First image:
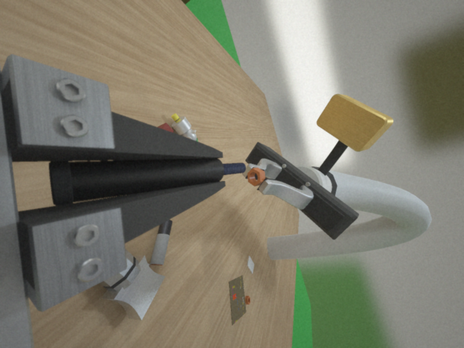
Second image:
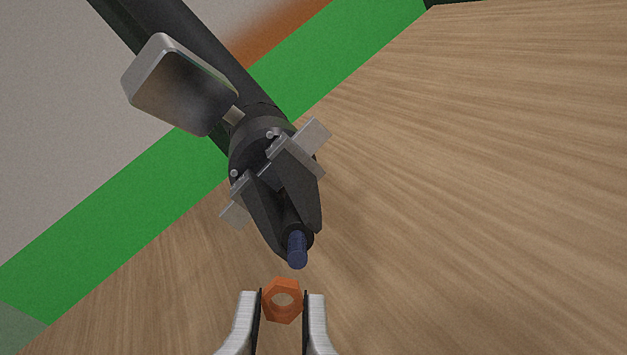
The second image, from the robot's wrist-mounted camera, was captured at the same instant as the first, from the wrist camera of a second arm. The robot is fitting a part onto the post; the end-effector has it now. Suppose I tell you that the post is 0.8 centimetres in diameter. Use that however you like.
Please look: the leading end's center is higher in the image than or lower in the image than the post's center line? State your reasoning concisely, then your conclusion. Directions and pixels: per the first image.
Leading end at (253,177), post at (242,167)
Gap along the axis ≈ 13.4 mm
Pushed straight on, it lands at (242,179)
Its miss has a component of 11.1 px down in the image
Scale that way ≈ 1.35 px/mm
Offset = 11.1 / 1.35 = 8.2 mm
Answer: Lower

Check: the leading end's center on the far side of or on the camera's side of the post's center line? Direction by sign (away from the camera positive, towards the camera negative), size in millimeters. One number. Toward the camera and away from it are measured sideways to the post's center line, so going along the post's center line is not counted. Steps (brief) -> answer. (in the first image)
The first image: leading end at (253,177), post at (242,167)
The second image: leading end at (282,294), post at (297,260)
Let g be the gap along the axis, d the offset away from the first image's camera, and s the offset downward in the first image
s ≈ 8.2 mm
In the first image it looks 8.3 mm out along the axis: 0.67 g - 0.74 d + 0.03 s = 8.3
In the second image it looks 11.4 mm out along the axis: 0.39 g + 0.67 d + 0.64 s = 11.4
Solving: g = 13.5 mm, d = 1.3 mm
Answer: +1.3

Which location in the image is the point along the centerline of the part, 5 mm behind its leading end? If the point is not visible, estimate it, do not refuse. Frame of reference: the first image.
(257,176)

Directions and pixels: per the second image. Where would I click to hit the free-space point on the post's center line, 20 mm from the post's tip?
(297,285)

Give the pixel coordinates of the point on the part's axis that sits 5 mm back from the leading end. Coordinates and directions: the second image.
(282,302)

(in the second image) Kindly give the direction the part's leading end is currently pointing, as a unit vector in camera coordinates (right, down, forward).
[-0.05, -0.17, 0.98]

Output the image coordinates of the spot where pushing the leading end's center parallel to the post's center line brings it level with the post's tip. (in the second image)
(284,277)

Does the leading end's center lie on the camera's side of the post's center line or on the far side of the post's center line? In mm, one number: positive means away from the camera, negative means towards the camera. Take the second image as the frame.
+6.9

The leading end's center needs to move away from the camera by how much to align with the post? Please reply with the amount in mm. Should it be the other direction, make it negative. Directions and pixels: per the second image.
-6.9
